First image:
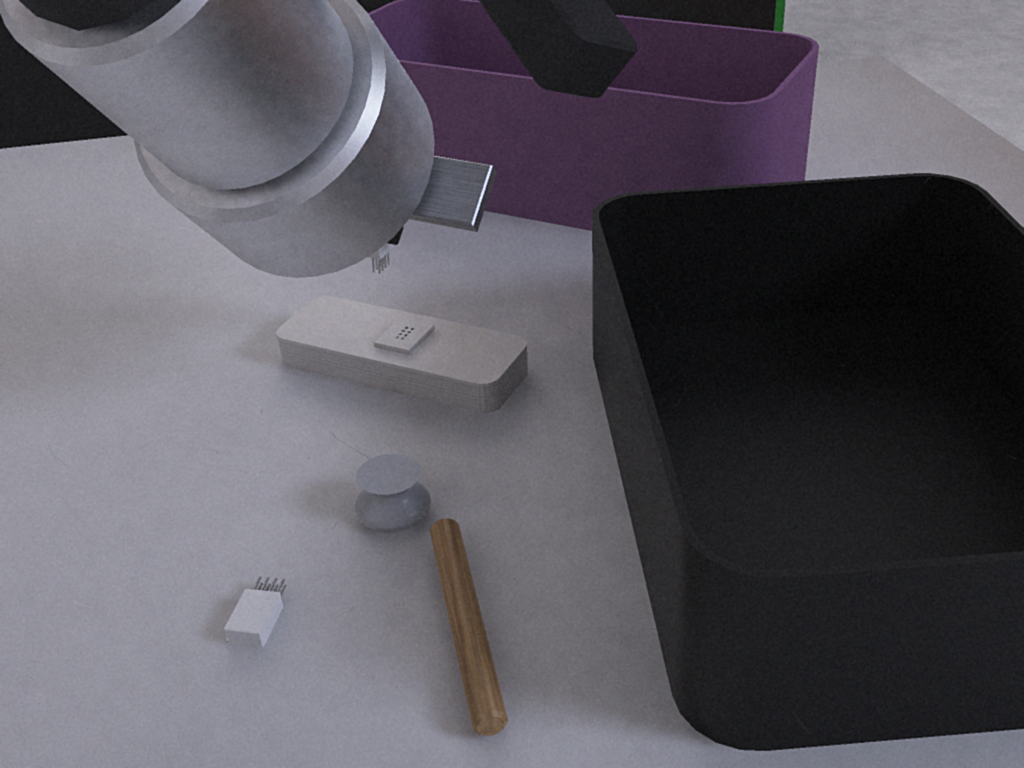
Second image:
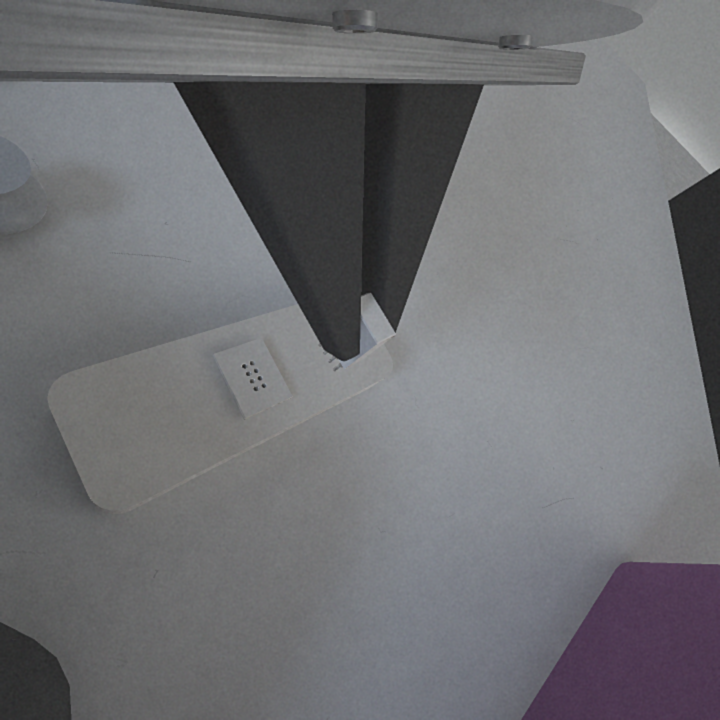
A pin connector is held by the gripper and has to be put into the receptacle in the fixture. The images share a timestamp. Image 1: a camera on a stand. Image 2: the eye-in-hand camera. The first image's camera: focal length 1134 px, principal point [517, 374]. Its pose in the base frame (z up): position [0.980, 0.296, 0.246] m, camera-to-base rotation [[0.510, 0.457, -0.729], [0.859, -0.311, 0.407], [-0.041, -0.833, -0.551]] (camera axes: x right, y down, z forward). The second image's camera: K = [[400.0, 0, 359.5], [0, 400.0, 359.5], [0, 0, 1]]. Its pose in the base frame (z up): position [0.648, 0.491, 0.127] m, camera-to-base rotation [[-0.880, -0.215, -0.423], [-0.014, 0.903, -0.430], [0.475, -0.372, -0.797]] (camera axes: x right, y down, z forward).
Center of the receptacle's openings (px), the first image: [404, 333]
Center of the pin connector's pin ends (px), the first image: [381, 268]
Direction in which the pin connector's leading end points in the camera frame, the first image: [0.00, 0.83, 0.55]
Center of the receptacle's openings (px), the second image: [254, 375]
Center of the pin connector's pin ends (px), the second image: [331, 355]
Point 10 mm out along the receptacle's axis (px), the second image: [263, 363]
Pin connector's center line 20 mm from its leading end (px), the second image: [365, 324]
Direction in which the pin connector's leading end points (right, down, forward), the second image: [-0.45, 0.34, 0.82]
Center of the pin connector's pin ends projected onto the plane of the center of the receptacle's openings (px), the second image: [300, 383]
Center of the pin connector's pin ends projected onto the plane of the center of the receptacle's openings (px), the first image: [387, 317]

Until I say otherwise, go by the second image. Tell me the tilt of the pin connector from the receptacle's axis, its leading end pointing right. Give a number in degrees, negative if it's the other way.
1
